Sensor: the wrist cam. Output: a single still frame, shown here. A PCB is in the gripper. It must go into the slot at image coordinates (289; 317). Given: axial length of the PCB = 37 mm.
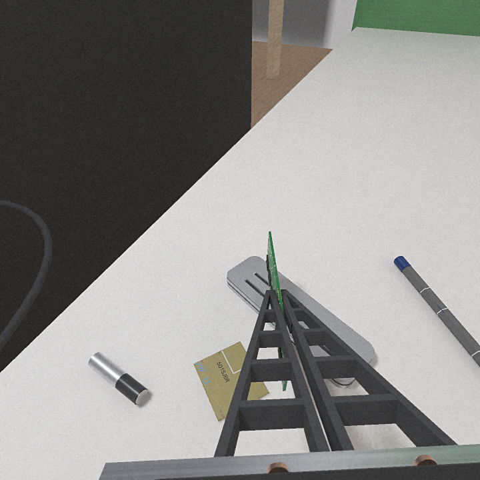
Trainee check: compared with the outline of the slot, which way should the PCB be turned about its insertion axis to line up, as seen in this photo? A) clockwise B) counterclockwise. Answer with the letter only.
B
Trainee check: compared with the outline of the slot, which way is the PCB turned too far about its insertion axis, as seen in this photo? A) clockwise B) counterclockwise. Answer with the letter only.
A
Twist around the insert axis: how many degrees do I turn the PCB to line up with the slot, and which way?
39°, counterclockwise
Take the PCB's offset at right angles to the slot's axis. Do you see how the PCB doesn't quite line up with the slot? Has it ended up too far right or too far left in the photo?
It's ended up too far left.
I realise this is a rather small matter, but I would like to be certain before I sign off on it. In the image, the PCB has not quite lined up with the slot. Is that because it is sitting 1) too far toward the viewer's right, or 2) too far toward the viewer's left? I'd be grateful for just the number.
2
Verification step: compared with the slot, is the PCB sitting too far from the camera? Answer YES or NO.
NO
